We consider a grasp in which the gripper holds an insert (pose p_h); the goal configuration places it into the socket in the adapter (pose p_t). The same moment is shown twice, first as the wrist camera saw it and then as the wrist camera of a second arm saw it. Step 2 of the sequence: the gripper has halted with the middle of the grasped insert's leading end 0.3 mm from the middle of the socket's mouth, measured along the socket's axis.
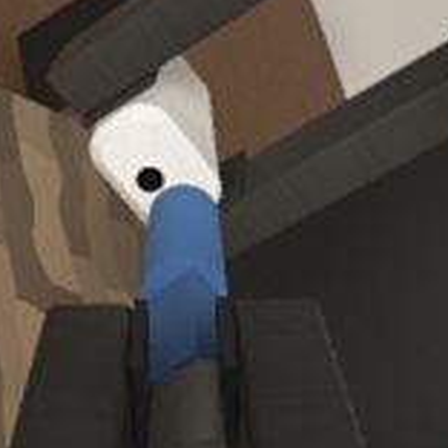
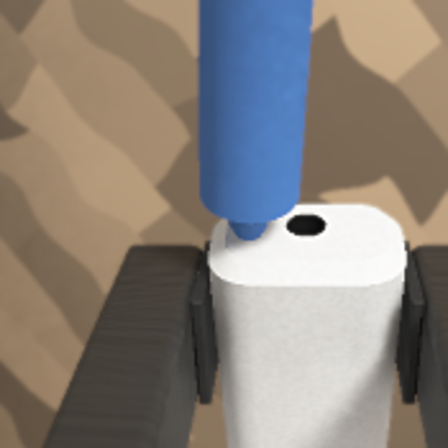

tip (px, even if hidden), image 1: (183, 204)
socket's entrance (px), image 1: (150, 179)
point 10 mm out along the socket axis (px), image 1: (148, 204)
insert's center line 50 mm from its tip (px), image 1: (184, 353)
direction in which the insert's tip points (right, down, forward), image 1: [0.02, -0.35, 0.94]
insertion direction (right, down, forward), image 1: [0.01, -0.42, 0.91]
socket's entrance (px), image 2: (306, 225)
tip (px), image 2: (248, 232)
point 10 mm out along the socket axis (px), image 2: (306, 155)
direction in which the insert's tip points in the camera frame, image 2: [-0.07, 0.85, 0.52]
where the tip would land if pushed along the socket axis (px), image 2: (248, 233)
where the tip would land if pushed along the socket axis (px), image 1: (183, 203)

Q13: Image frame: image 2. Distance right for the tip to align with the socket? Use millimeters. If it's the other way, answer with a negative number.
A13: 7.2

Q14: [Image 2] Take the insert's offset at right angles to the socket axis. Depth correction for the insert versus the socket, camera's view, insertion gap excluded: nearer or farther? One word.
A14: farther

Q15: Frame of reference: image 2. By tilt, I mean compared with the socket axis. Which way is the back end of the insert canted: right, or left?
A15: It's canted right.

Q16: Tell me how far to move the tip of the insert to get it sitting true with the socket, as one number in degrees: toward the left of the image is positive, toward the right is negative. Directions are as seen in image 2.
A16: -4°

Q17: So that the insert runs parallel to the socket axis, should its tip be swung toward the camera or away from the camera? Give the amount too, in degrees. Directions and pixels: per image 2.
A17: toward, 2°
